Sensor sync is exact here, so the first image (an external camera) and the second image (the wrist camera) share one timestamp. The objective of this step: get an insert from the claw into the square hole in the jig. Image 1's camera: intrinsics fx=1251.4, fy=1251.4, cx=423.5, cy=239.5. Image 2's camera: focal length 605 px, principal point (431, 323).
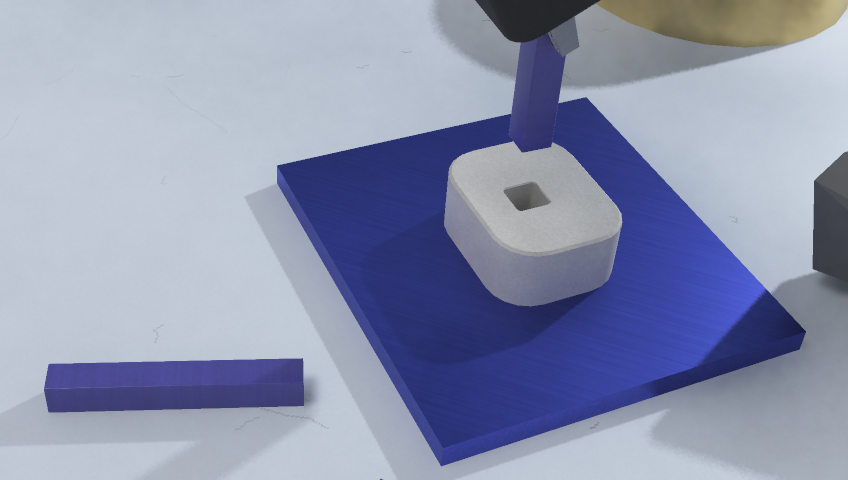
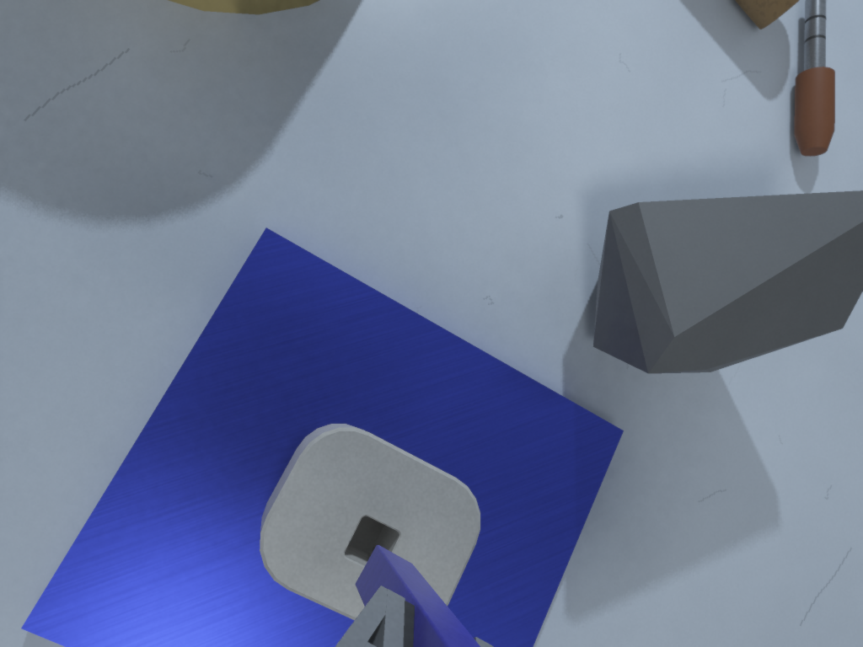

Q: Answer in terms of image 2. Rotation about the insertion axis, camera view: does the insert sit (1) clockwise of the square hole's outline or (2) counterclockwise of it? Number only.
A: 1

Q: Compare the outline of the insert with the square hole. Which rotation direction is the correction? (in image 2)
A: Counterclockwise

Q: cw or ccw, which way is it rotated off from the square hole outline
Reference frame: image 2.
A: cw

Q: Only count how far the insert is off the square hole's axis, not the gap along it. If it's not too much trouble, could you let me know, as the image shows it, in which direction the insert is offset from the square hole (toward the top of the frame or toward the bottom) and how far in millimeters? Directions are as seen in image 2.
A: Toward the bottom of the frame, 1.3 mm

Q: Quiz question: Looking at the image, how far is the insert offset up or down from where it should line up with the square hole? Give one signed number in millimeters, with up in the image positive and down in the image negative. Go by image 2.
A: -1.3 mm

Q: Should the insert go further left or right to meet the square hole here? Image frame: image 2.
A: right

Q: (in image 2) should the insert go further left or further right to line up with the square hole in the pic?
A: further right

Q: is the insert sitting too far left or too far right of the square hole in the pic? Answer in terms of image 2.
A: too far left
